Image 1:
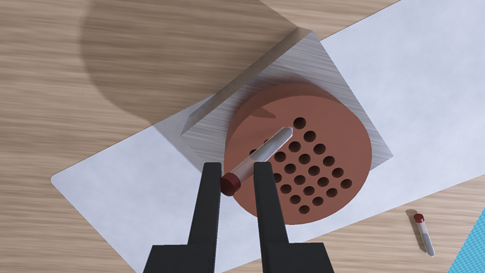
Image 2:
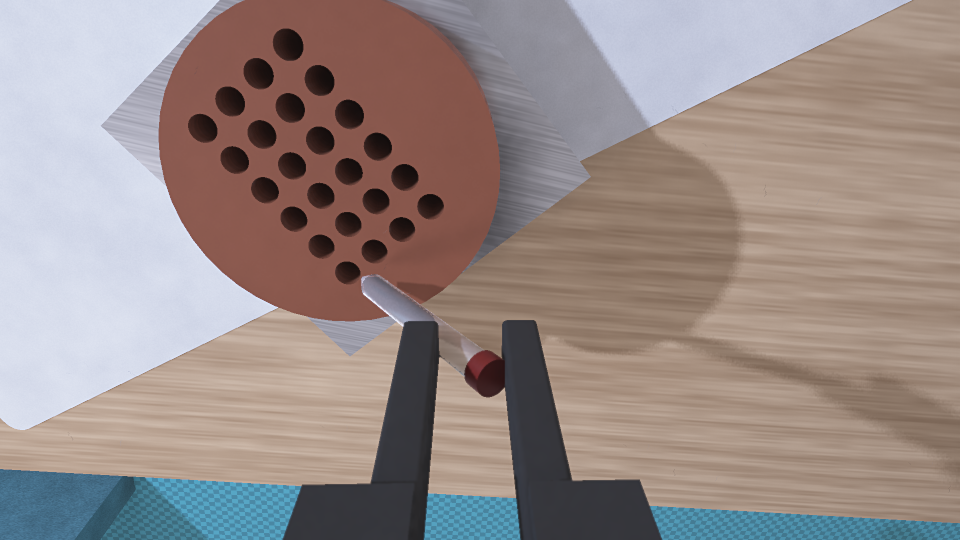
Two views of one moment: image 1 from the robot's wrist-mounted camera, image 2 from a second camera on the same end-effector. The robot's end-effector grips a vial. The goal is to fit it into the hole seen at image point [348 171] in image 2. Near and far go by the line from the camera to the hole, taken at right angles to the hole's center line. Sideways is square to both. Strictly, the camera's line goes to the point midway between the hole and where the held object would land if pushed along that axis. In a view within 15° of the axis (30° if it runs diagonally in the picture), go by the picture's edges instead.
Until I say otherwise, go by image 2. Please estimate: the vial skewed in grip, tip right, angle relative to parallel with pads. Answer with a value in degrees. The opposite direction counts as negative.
-33
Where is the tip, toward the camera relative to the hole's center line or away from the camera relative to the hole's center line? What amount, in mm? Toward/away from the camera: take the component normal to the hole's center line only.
33 mm away
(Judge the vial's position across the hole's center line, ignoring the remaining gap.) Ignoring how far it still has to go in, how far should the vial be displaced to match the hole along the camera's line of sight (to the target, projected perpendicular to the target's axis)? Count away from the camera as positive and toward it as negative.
-33 mm
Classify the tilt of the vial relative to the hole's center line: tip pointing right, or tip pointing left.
Left
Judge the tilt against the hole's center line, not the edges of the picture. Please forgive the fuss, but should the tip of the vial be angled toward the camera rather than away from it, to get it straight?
Yes
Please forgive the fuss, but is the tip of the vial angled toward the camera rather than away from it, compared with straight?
No
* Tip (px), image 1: (291, 128)
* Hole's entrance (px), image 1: (290, 168)
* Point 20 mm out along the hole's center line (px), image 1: (294, 181)
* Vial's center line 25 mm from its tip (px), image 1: (276, 141)
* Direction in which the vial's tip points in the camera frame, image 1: [0.53, -0.39, 0.75]
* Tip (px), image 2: (364, 279)
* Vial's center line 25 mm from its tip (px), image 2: (392, 300)
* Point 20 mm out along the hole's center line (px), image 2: (337, 186)
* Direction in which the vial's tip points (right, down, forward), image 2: [-0.57, -0.31, 0.76]
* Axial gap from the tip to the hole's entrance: 8 mm
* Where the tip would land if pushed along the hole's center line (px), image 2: (367, 270)
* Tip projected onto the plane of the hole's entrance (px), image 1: (289, 124)
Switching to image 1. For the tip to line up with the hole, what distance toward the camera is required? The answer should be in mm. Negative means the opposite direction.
-39
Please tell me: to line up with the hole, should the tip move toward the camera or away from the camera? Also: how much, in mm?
39 mm away
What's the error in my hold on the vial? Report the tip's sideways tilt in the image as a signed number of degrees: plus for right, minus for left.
32°
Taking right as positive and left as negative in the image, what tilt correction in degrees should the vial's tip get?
-32°
